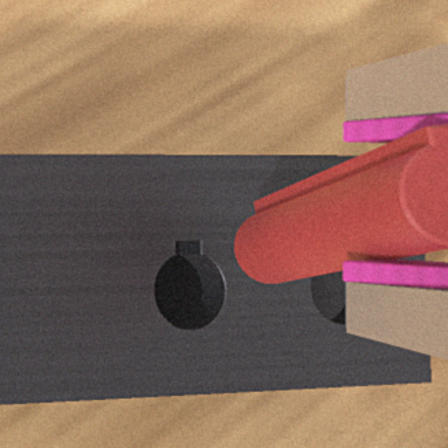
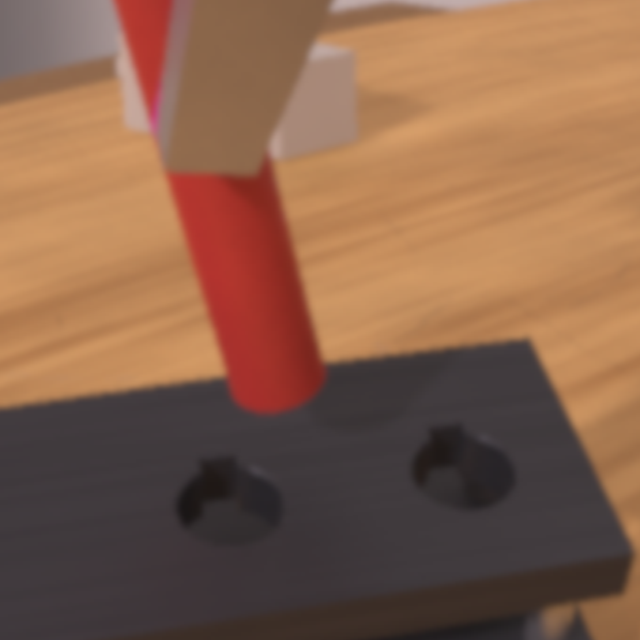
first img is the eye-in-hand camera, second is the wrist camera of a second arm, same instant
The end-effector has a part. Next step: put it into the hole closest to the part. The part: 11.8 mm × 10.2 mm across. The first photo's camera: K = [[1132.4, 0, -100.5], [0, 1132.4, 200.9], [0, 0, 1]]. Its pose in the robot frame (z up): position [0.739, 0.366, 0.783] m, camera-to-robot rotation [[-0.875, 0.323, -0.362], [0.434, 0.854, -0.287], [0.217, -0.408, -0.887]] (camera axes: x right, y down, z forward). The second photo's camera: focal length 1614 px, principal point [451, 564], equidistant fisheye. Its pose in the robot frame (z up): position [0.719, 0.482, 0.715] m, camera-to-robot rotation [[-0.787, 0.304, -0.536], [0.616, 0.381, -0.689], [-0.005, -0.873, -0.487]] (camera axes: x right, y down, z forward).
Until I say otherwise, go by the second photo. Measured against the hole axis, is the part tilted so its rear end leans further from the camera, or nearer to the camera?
Further
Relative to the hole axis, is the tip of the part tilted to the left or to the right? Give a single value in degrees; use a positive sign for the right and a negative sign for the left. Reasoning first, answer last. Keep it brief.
Tip at [279, 381]
20 mm back along its center line: [236, 229]
If it were straight, that would be at [284, 229]
The difference has a component of 48.8 px to the left
At about 10.32 px/mm, that's 48.8 / 10.32 = 4.7 mm
Its rear end leans asin(4.7 / 20) = 14° that way, so its tip points to the right
Answer: 14
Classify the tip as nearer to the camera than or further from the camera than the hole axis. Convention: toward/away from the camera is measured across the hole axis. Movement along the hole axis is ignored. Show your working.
The second photo: tip at [279, 381], hole at [230, 505]
The first photo: tip at [269, 248], hole at [190, 290]
Let g be the gap along the axis, d the offset away from the second photo's camera, and s the offset to the right in the second photo
s ≈ 4.9 mm
In the second photo it looks 13.0 mm out along the axis: 0.69 g + 0.73 d - 0.02 s = 13.0
In the first photo it looks -6.2 mm across the axis (down is positive): -0.98 d + 0.18 s = -6.2
Solving: g = 11.3 mm, d = 7.2 mm
Answer: Further
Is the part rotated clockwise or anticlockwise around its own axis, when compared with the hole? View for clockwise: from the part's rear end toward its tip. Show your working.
Across its tip, its midline runs from [234, 398] to [323, 365]
Matched to the hole, that would run from [233, 395] to [324, 367]
So it's rolled about 4° anticlockwise
Answer: Anticlockwise
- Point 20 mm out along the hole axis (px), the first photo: [264, 292]
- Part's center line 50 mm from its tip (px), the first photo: [442, 196]
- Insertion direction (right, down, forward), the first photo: [-0.24, 0.07, 0.97]
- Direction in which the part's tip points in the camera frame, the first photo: [-0.01, 0.14, 0.99]
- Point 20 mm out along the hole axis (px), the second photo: [231, 364]
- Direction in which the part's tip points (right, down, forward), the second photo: [0.14, 0.66, 0.74]
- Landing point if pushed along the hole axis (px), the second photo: [276, 458]
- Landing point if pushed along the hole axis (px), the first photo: [227, 249]
